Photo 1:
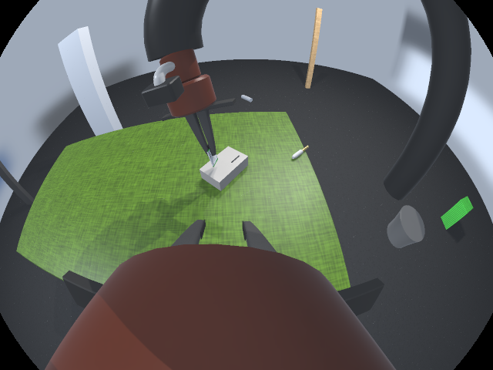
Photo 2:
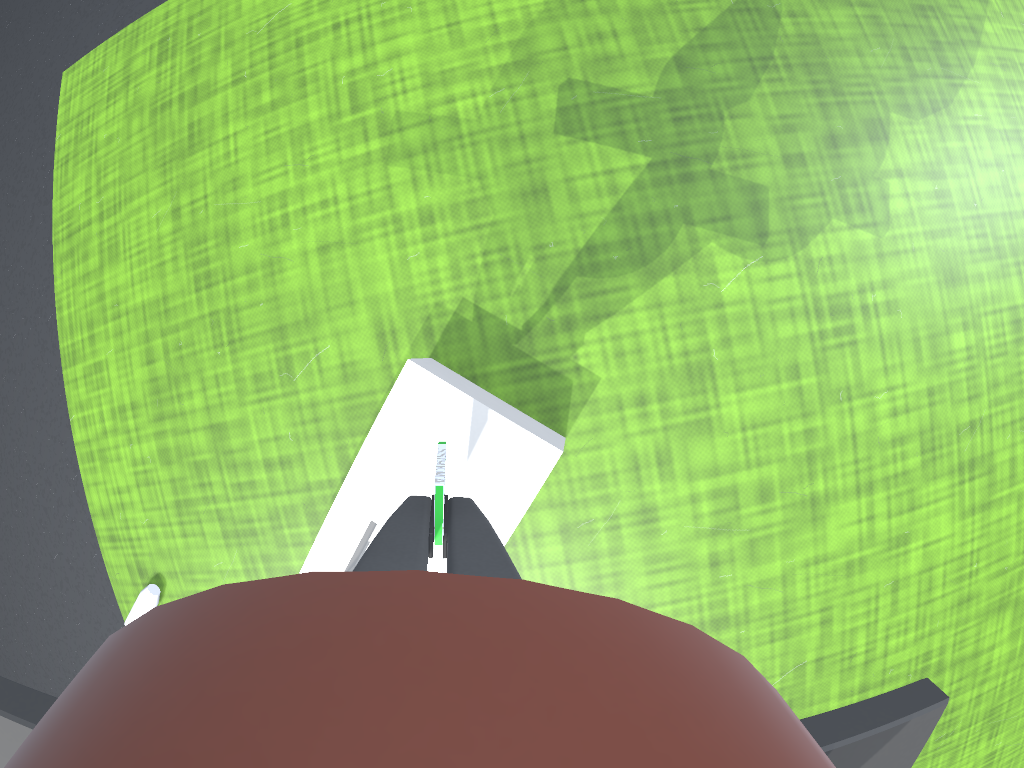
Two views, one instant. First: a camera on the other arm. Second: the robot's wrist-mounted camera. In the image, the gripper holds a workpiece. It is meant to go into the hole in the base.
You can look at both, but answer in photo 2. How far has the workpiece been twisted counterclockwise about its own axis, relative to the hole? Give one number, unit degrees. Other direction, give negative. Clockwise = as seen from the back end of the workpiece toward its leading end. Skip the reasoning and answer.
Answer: 27

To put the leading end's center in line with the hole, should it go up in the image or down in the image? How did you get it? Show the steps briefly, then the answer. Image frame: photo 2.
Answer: Leading end at [441, 483], hole at [359, 552]
Gap along the axis ≈ 13.4 mm
Pushed straight in, it lands at [452, 472]
Its miss has a component of 86.8 px up in the image
Scale that way ≈ 3.09 px/mm
Offset = 86.8 / 3.09 = 28.1 mm
Final answer: down

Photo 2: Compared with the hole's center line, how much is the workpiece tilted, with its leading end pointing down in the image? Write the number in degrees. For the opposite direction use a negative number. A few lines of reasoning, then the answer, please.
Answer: Leading end at [441, 483]
30 mm back along its center line: [438, 531]
If it were straight, that would be at [407, 514]
The difference has a component of 16.2 px down in the image
At about 4.28 px/mm, that's 16.2 / 4.28 = 3.8 mm
Its back end leans asin(3.8 / 30) = 7° that way, so its leading end points up in the image
Final answer: -7

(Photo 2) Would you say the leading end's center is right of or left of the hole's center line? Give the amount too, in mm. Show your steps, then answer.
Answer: Leading end at [441, 483], hole at [359, 552]
Gap along the axis ≈ 13.4 mm
Pushed straight in, it lands at [452, 472]
Its miss has a component of 97.5 px right
Scale that way ≈ 3.09 px/mm
Offset = 97.5 / 3.09 = 31.6 mm
Final answer: right, 31.6 mm
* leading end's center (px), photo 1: [215, 162]
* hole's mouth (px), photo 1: [235, 158]
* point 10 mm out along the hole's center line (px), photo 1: [235, 155]
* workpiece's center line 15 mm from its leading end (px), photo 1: [212, 156]
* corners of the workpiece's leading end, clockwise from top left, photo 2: [438, 441], [446, 441], [444, 523], [436, 523]
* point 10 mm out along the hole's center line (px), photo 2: [346, 563]
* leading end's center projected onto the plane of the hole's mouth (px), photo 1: [216, 167]

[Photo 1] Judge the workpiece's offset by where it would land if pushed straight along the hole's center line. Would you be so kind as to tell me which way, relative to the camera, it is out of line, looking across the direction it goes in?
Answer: Toward the camera
